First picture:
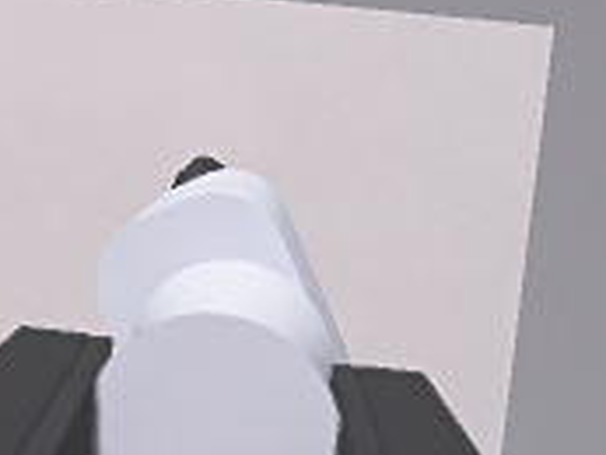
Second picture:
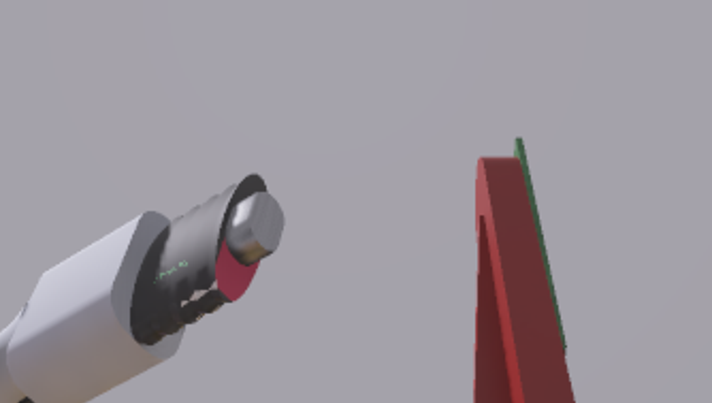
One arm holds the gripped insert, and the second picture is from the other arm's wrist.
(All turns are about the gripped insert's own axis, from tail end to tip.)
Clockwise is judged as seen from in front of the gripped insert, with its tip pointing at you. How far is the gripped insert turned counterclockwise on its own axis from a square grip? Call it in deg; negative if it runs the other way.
-30
